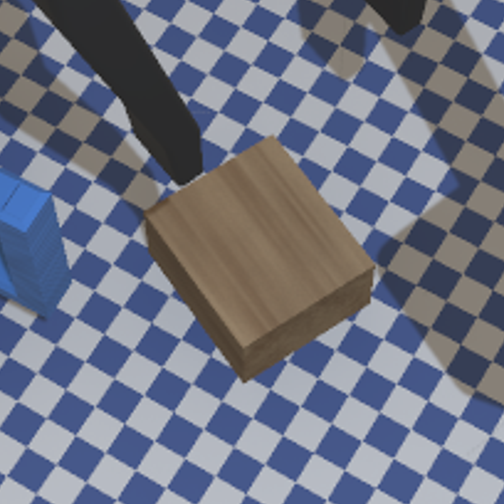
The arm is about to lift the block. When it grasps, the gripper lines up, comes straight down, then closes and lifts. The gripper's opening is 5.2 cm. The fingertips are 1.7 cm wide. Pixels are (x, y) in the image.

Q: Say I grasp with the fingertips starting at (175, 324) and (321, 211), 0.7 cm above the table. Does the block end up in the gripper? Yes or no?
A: Yes
